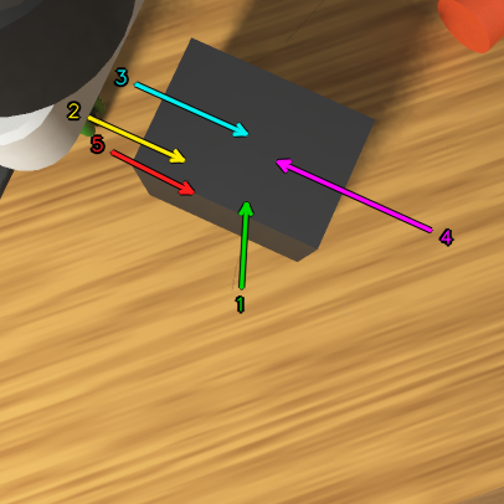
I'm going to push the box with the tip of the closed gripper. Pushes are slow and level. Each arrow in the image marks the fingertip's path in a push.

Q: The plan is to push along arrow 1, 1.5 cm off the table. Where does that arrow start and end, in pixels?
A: From (241, 287) to (246, 204)

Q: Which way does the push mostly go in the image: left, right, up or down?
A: up

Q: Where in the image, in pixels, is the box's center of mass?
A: (249, 161)

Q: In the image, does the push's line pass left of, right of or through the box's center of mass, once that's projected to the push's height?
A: Through it

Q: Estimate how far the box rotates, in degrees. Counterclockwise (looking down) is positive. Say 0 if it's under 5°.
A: 0
